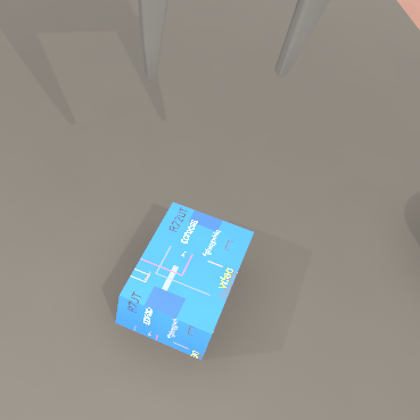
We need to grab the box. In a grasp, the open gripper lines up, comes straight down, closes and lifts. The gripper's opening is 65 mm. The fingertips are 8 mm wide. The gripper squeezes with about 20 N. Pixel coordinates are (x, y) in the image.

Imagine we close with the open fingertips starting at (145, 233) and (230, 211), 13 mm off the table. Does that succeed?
No
